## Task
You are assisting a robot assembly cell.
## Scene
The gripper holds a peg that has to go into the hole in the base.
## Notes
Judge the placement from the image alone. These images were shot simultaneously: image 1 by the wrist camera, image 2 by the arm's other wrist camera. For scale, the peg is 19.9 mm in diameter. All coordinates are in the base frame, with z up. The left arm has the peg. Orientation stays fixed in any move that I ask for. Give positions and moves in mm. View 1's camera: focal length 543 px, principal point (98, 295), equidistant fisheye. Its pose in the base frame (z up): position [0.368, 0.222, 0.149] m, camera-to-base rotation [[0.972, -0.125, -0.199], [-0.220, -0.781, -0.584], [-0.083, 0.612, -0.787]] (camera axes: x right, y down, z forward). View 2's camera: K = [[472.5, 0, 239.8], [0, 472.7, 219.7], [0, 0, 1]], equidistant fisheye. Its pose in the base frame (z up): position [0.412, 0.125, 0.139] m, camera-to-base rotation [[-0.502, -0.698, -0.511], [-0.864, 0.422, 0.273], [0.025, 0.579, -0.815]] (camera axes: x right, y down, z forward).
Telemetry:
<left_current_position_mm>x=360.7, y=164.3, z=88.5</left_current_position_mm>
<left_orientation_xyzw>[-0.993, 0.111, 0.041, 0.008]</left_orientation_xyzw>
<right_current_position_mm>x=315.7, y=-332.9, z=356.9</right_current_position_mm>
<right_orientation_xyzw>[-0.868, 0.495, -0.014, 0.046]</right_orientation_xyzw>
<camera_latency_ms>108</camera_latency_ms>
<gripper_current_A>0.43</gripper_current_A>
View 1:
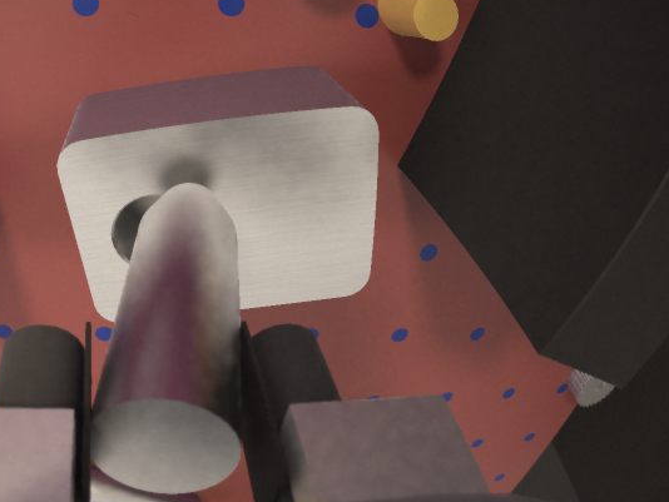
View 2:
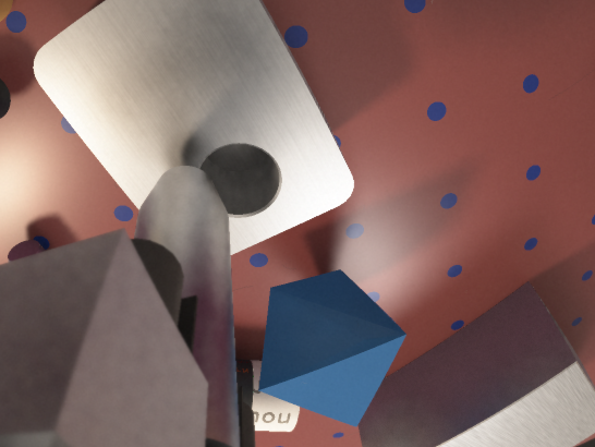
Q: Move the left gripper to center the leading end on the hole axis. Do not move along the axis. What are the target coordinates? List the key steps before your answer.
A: Now at x=360.7, y=164.3, z=88.5
Move by x=-8.9, y=-9.5, z=0.0
x: 360.7 - 8.9 = 351.8
y: 164.3 - 9.5 = 154.8
z: 88.5 + 0.0 = 88.5
So: x=351.8, y=154.8, z=88.5
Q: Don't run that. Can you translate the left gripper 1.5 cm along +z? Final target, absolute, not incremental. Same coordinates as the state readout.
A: x=360.7, y=164.3, z=103.5
